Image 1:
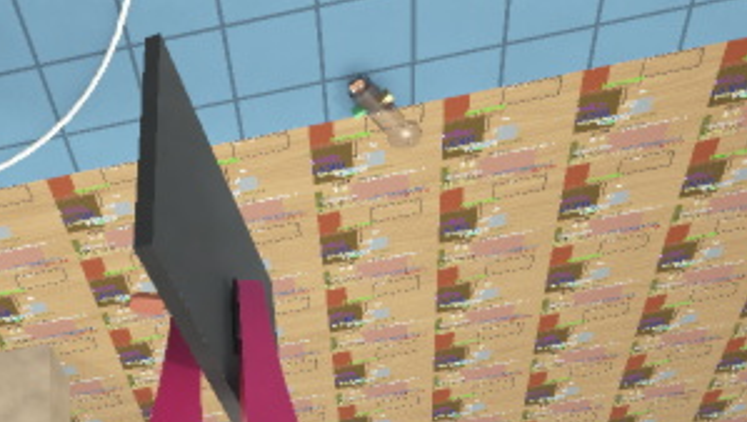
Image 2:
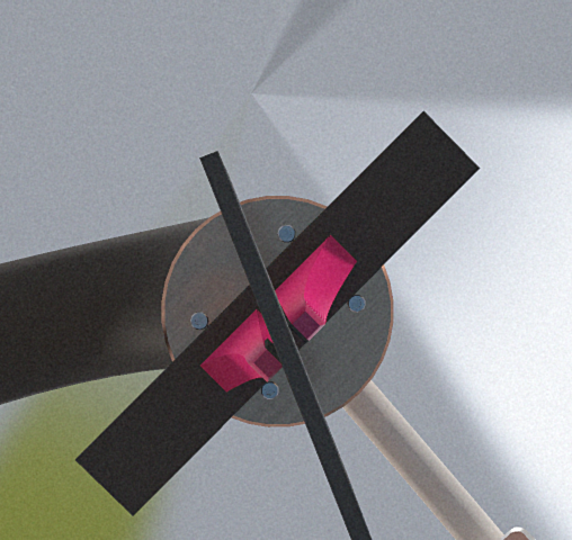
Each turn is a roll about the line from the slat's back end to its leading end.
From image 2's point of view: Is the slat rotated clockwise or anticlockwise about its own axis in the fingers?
Clockwise
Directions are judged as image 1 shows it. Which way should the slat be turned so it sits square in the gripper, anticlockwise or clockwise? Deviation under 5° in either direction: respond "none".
Clockwise
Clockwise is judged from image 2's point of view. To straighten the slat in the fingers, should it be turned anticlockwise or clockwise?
Anticlockwise
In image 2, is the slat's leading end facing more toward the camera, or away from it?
Toward
